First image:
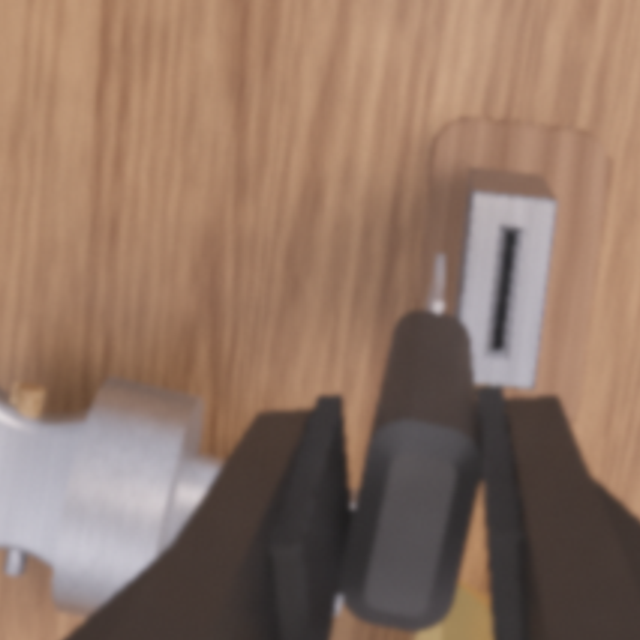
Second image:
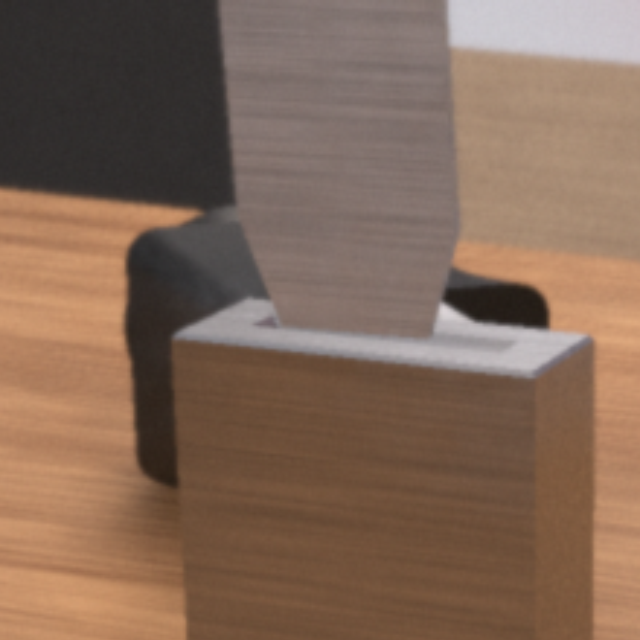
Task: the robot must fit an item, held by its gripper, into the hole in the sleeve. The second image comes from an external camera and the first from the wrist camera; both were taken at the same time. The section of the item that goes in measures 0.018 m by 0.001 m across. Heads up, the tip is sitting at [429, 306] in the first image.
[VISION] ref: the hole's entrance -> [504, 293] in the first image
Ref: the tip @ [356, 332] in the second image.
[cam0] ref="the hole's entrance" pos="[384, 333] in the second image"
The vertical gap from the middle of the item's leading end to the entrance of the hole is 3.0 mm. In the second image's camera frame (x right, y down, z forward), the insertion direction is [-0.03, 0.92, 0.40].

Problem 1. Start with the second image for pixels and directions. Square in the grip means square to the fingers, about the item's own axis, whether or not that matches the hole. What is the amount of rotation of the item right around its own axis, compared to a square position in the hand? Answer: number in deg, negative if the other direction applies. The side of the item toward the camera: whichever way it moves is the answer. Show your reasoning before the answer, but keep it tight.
Across its tip, its midline runs from [283, 325] to [429, 338]
Square in the fingers, that would run from [274, 330] to [437, 333]
So it's rolled about 15° left
Final answer: -15
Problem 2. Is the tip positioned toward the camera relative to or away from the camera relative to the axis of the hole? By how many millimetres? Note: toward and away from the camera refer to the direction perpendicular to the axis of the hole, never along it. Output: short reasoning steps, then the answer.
Tip at [356, 332], hole at [384, 333]
Gap along the axis ≈ 3.0 mm
Pushed straight in, it lands at [357, 371]
Its miss has a component of 38.1 px toward the camera
Scale that way ≈ 3.33 px/mm
Offset = 38.1 / 3.33 = 11.4 mm
Final answer: 11.4 mm toward
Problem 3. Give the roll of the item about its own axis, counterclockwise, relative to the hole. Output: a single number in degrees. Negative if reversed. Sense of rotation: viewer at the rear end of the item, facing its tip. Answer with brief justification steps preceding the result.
Across its tip, its midline runs from [283, 325] to [429, 338]
Matched to the hole, that would run from [279, 327] to [433, 336]
So it's rolled about 6° clockwise
Final answer: -6
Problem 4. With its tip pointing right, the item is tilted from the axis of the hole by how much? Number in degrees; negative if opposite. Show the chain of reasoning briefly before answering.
Tip at [356, 332]
20 mm back along its center line: [335, 54]
If it were straight, that would be at [348, 54]
The difference has a component of 13.3 px left
At about 14.25 px/mm, that's 13.3 / 14.25 = 0.9 mm
Its rear end leans asin(0.9 / 20) = 3° that way, so its tip points right
Final answer: 3
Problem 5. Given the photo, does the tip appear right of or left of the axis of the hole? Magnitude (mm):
2.2 mm left
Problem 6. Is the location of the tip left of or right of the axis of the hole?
Left
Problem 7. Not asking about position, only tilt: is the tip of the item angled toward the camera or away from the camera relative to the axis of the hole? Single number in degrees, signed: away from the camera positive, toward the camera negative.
-1
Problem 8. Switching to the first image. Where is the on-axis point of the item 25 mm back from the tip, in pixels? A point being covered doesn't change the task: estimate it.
[427, 331]
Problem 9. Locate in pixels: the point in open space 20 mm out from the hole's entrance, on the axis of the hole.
[509, 317]
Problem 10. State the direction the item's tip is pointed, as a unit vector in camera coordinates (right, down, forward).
[-0.02, -0.26, 0.97]
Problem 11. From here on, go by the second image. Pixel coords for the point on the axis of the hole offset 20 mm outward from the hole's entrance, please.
[378, 70]
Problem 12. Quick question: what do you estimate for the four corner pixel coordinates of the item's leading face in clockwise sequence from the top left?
[281, 326], [285, 325], [431, 337], [427, 339]
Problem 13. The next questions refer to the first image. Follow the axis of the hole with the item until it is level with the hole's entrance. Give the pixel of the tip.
[429, 302]
